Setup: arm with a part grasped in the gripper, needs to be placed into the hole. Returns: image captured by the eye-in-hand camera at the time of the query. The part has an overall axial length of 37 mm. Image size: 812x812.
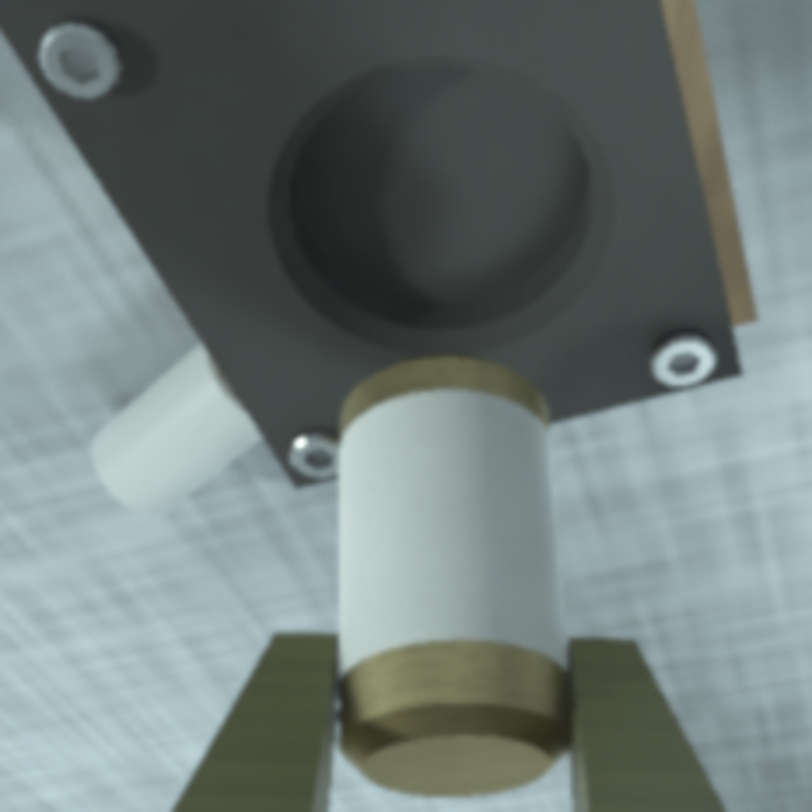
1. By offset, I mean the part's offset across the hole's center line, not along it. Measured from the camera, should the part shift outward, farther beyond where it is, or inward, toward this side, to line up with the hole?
Inward
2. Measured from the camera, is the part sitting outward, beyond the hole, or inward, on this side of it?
Outward
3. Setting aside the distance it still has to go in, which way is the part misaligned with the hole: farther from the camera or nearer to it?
Farther
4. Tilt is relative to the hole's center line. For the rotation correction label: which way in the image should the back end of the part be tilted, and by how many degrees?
Left, 2°
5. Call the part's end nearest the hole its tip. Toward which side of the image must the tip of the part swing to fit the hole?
Right
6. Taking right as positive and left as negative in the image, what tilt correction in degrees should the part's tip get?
2°
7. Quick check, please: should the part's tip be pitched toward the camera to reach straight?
No
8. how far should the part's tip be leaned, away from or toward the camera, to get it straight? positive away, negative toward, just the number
+12°
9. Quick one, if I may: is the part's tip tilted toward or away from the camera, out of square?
Toward
